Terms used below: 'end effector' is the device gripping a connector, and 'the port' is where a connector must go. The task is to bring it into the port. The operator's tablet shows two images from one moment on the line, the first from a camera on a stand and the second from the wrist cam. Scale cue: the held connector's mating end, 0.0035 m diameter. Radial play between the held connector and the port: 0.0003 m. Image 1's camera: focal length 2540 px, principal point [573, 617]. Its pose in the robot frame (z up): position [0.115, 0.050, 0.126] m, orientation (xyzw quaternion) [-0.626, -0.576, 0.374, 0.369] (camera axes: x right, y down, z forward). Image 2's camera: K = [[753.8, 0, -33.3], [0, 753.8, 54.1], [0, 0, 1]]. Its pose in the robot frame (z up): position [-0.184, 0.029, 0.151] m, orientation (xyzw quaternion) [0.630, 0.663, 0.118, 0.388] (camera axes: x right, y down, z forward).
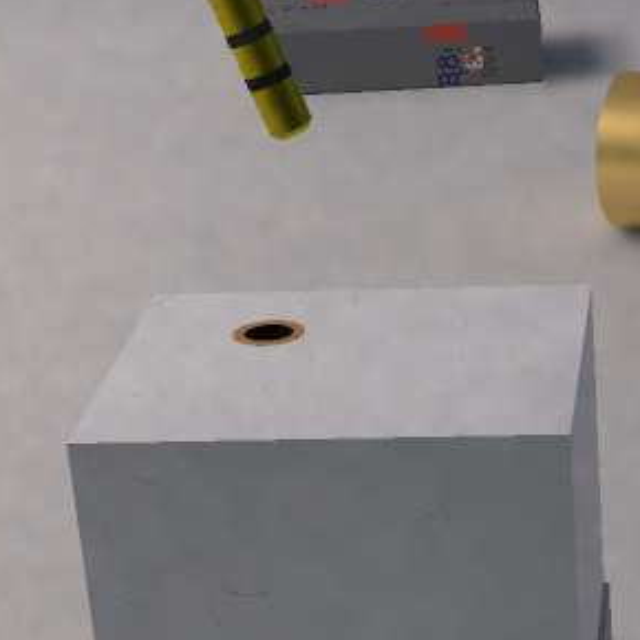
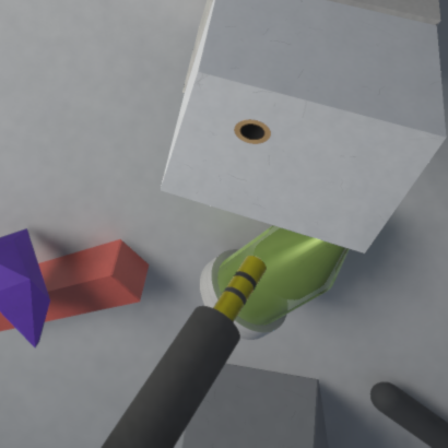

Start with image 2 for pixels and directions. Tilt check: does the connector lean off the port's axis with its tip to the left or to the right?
Right
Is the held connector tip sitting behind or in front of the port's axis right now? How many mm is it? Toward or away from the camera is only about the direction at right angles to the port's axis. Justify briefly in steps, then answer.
Image 2: tip at [257, 261], port at [252, 131]
Image 1: tip at [293, 132], port at [268, 333]
Let g be the gap along the axis, d the offset away from image 2's camera, and s the offset to the right in image 2
s ≈ 3.6 mm
In image 2 it looks 20.5 mm out along the axis: 0.72 g + 0.69 d - 0.01 s = 20.5
In image 1 it looks 14.9 mm out along the axis: 0.94 g - 0.34 d - 0.01 s = 14.9
Solving: g = 19.4 mm, d = 9.6 mm
Answer: Behind, 9.6 mm
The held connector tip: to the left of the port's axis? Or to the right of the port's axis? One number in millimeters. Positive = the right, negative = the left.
3.6
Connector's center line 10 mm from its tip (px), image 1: [238, 9]
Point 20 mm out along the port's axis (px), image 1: [244, 94]
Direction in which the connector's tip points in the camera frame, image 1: [0.37, 0.84, 0.40]
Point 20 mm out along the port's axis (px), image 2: [237, 224]
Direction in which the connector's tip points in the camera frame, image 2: [0.65, -0.53, 0.55]
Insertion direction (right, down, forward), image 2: [0.37, -0.64, 0.67]
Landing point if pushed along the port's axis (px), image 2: [268, 172]
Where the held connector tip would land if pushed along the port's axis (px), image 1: [316, 370]
